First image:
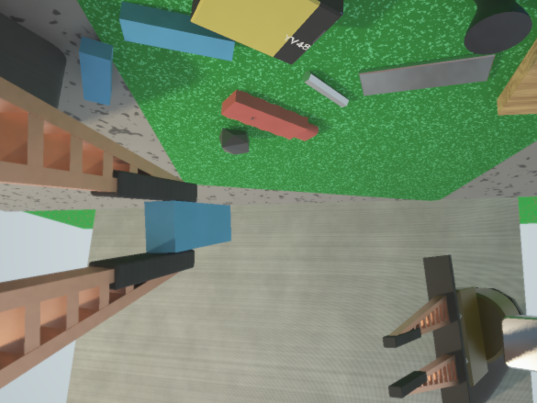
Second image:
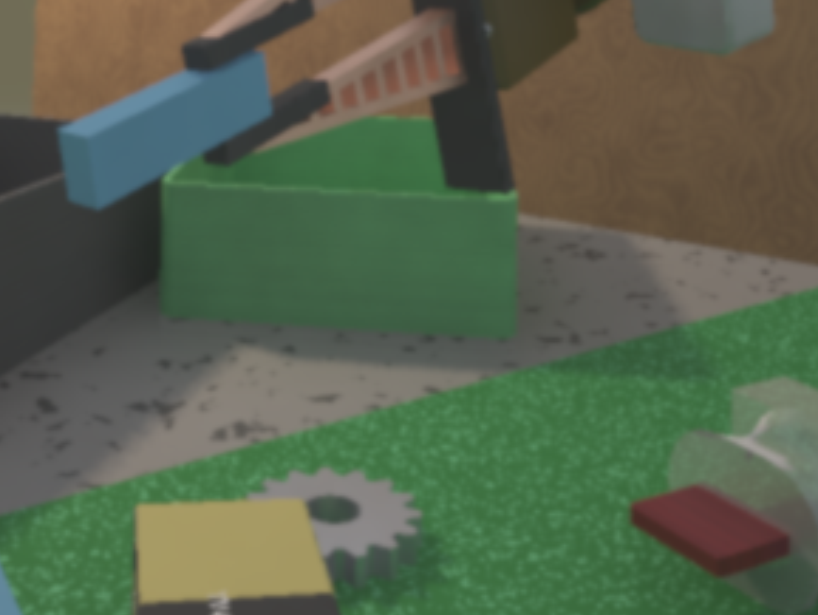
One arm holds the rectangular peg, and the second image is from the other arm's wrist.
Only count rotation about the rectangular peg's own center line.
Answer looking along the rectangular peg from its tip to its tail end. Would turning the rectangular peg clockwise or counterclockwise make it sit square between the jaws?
Counterclockwise
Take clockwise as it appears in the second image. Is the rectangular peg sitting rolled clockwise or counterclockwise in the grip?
Clockwise
